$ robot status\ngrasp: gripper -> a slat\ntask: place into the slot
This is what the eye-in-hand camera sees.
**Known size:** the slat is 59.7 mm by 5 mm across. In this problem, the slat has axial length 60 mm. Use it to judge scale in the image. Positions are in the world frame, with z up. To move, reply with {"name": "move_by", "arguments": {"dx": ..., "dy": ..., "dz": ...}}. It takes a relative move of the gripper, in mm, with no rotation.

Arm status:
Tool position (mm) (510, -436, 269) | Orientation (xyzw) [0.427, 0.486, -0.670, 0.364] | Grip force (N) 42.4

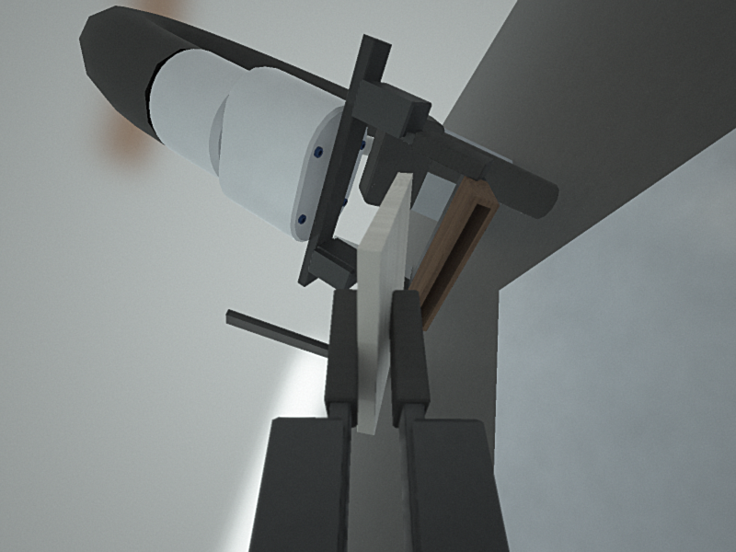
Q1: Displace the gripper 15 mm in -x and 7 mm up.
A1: {"name": "move_by", "arguments": {"dx": -15, "dy": 0, "dz": 7}}

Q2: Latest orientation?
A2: [0.427, 0.486, -0.670, 0.364]
